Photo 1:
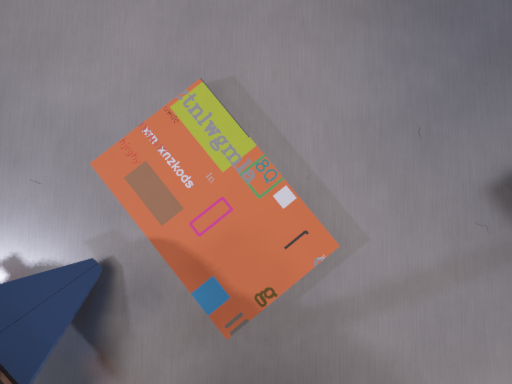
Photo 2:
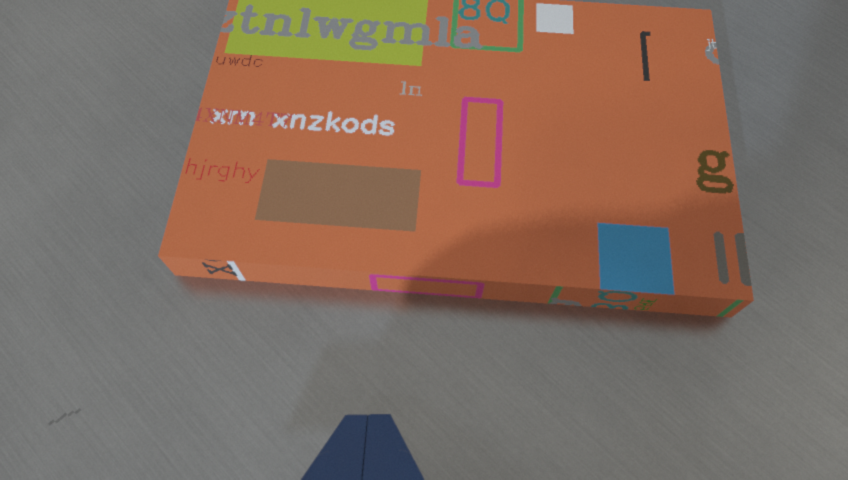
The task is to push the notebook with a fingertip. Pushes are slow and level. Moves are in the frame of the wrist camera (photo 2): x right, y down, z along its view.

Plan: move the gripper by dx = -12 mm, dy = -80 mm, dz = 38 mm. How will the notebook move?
It slides, and turns clockwise by about 35° (seen from above).

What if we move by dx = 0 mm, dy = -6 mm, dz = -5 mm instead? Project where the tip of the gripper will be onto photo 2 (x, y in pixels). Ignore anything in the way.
(367, 416)

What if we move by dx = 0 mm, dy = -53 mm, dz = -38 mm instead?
(348, 166)
